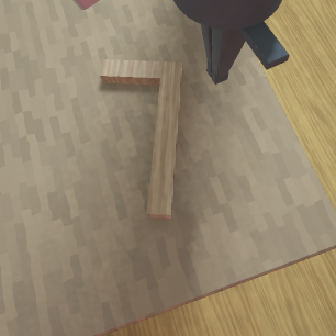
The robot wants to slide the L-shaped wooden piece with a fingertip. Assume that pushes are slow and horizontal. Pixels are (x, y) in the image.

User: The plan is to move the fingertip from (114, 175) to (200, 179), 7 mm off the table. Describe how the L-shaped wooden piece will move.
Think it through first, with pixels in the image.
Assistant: In the image, it goes mostly right.
The center of mass is at (156, 115).
The push's line passes below the center of mass.
Pushing right, below the center of mass, turns it counterclockwise.
Answer: It slides, and turns counterclockwise by about 25° (seen from above).
